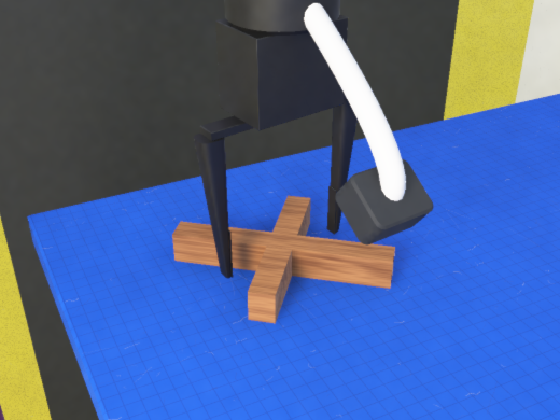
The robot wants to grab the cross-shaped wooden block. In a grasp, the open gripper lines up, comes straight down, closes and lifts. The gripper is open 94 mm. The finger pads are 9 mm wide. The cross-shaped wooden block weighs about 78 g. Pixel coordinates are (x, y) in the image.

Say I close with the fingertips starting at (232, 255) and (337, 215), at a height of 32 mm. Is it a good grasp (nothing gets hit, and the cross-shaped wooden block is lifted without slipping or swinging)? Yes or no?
No
